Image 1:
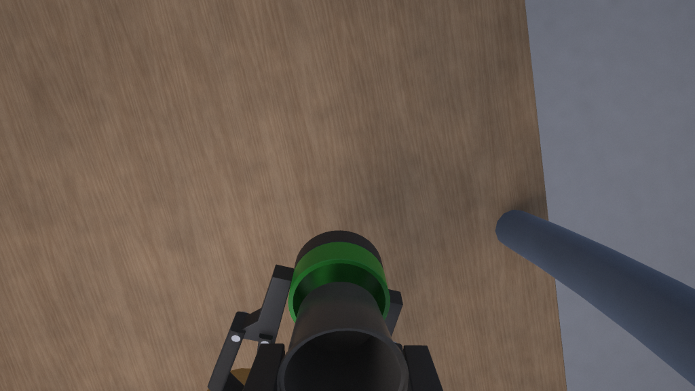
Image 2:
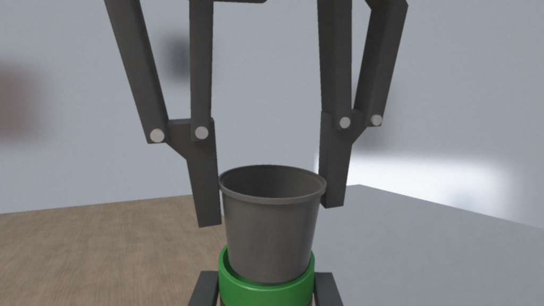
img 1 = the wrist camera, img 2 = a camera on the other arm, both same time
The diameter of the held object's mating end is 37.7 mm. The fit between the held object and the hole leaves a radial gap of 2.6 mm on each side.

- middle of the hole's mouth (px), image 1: (339,303)
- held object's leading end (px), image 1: (338,317)
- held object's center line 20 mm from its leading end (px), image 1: (340,348)
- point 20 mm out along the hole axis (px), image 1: (339,334)
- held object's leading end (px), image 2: (269,256)
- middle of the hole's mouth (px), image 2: (266,255)
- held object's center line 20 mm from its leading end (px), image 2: (270,217)
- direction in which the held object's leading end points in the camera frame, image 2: [-0.04, 0.97, 0.22]
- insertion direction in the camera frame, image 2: [-0.01, 0.96, 0.27]
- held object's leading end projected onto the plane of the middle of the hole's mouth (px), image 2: (269,262)
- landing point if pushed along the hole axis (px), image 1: (338,313)
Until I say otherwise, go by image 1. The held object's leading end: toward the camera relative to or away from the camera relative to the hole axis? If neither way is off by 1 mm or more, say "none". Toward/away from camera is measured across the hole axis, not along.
away
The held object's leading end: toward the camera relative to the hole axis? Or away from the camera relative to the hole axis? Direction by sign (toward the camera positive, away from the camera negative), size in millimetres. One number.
-5
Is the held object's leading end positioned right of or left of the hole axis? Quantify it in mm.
0 mm
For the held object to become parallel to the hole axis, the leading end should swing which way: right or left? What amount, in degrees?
2° right
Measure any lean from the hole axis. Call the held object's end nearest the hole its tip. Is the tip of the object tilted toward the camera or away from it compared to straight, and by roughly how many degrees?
Away from the camera, 2°
